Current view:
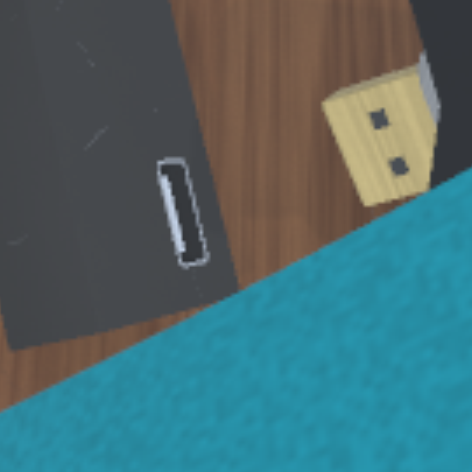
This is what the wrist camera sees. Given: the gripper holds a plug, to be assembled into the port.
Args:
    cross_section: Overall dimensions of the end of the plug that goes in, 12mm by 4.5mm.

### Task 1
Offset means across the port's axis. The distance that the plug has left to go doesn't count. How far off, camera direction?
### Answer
9.7 mm too close to the camera.
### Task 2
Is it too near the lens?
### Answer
Yes
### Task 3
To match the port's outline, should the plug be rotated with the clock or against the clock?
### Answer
with
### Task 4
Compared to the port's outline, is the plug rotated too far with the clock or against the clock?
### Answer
against
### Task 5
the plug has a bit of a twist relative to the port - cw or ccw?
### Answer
ccw
